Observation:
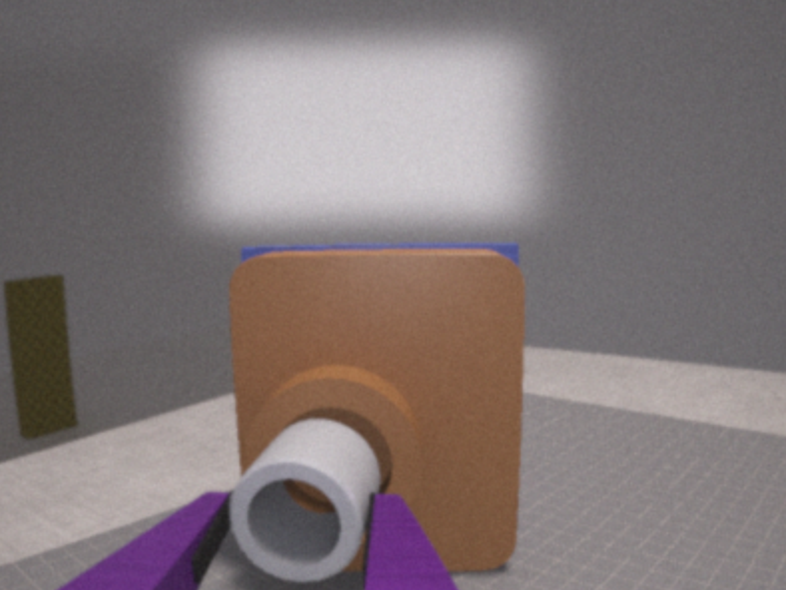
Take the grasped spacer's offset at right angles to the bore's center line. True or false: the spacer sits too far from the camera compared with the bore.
True
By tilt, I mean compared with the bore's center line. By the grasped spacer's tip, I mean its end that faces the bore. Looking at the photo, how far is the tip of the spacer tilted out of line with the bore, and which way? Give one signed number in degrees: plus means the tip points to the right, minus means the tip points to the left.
4°
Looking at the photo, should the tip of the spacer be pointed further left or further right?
It should be pointed further left.
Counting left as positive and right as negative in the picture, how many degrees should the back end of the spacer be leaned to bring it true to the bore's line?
-4°
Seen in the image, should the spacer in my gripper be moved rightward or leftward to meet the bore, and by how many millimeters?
Rightward, 1.6 mm
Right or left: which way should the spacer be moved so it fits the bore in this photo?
right
